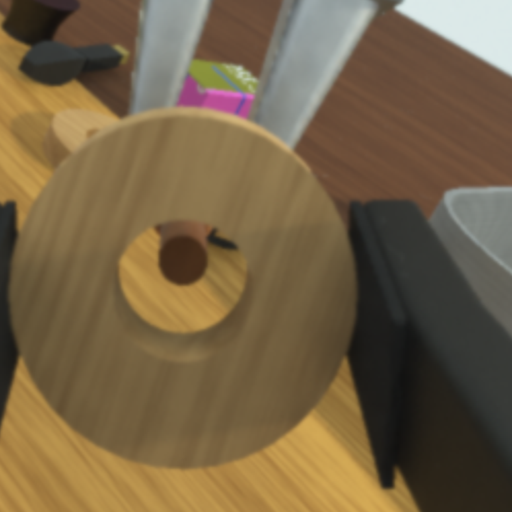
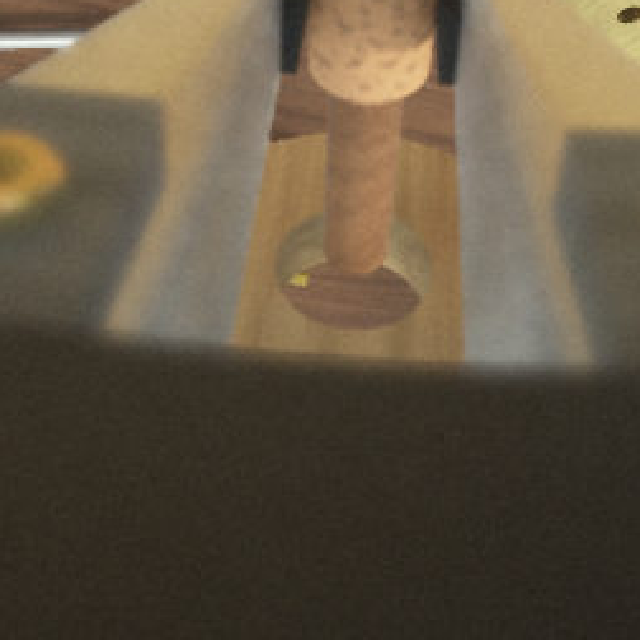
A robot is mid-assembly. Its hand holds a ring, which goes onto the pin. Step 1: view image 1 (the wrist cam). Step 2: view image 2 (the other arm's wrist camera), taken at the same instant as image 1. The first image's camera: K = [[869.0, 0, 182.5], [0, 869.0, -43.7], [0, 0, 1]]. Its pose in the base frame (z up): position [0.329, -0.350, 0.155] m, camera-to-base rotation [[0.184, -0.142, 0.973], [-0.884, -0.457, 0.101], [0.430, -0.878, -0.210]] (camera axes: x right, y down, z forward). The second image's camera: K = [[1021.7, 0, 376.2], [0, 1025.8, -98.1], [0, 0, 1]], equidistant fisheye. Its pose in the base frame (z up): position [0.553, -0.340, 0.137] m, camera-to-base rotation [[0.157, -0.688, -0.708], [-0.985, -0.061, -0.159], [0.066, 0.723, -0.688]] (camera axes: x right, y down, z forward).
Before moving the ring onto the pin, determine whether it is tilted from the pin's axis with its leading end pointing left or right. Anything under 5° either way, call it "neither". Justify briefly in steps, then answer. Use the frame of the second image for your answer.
Leading end at (354, 266)
10 mm back along its center line: (350, 315)
If it were straight, that would be at (350, 315)
The difference has a component of 0.0 px right
At about 8.18 px/mm, that's 0.0 / 8.18 = 0.0 mm
Its rear end leans asin(0.0 / 10) = 0° that way
Answer: neither
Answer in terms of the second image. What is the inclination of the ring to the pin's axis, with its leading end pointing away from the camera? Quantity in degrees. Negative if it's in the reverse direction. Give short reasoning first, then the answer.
Leading end at (354, 266)
10 mm back along its center line: (350, 315)
If it were straight, that would be at (350, 315)
The difference has a component of 0.0 px closer to the camera
At about 6.51 px/mm, that's 0.0 / 6.51 = 0.0 mm
Its rear end leans asin(0.0 / 10) = 0° that way
Answer: 0
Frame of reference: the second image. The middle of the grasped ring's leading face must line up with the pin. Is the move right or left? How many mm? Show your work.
Leading end at (354, 266), pin at (355, 249)
Gap along the axis ≈ 3.2 mm
Pushed straight on, it lands at (355, 249)
Its miss has a component of 0.0 px right
Scale that way ≈ 8.84 px/mm
Offset = 0.0 / 8.84 = 0.0 mm
Answer: 0.0 mm
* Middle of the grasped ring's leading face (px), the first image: (183, 267)
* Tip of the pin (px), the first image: (183, 260)
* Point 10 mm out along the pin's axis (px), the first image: (183, 282)
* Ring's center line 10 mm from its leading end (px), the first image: (183, 290)
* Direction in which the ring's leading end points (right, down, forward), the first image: [0.00, 0.05, 1.00]
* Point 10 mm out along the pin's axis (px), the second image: (351, 300)
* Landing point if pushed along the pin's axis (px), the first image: (183, 260)
